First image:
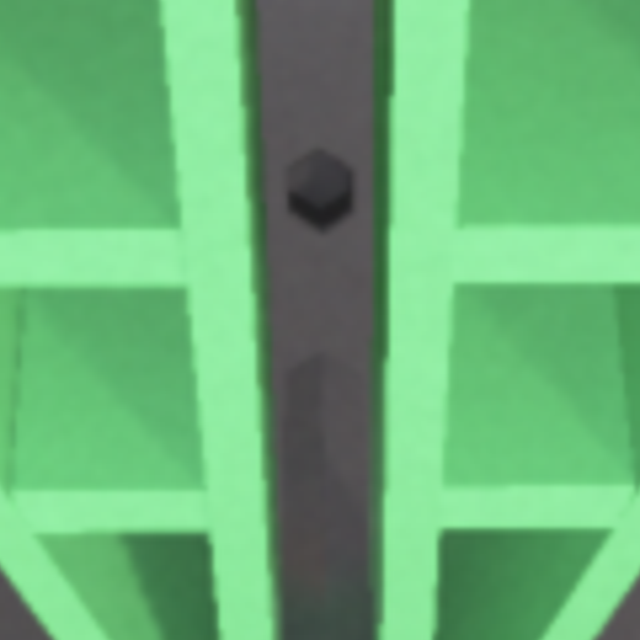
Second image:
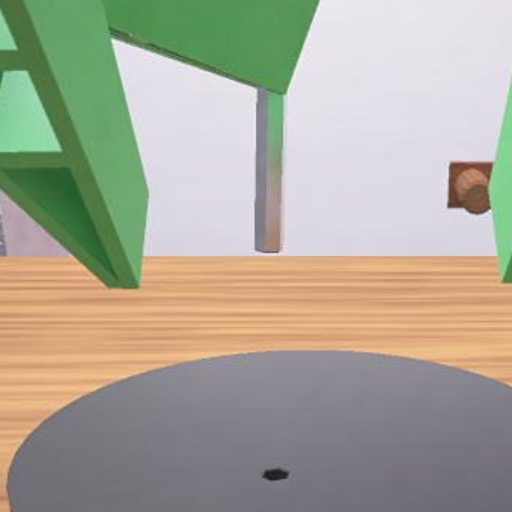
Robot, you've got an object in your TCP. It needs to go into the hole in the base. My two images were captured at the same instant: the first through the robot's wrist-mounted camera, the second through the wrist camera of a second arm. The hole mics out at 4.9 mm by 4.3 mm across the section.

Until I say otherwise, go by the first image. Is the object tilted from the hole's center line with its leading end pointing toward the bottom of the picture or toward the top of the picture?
Up
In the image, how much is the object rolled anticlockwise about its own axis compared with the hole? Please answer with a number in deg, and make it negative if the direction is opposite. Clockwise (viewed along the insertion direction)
0
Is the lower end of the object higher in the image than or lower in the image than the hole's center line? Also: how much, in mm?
0.0 mm
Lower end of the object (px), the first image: (323,392)
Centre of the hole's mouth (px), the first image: (319,192)
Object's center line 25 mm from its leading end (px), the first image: (326,614)
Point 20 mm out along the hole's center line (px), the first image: (321,283)
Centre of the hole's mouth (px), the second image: (275,473)
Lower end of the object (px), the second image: (268,250)
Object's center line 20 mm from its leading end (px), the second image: (271,112)
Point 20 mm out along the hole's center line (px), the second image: (272,366)
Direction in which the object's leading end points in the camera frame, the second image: [-0.06, 0.91, 0.41]
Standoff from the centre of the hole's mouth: 39.1 mm
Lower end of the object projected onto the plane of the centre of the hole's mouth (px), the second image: (275,473)
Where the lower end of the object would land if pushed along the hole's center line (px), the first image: (319,192)
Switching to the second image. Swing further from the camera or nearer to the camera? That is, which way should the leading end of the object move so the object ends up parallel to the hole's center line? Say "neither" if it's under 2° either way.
neither
